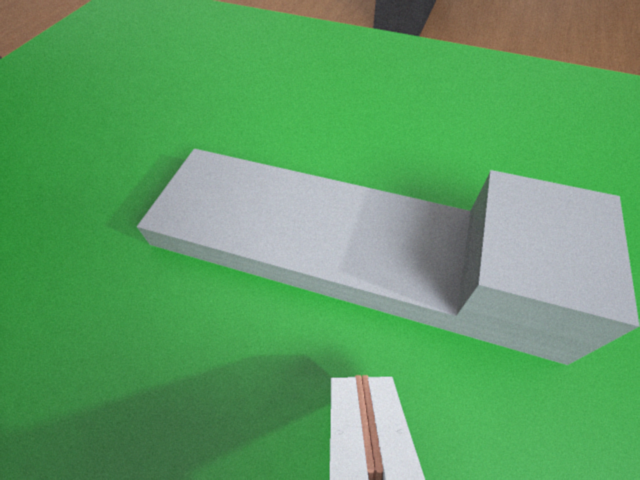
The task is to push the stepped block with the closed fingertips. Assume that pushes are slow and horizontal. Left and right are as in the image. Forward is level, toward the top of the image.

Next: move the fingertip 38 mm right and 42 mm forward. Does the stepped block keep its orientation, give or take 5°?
No
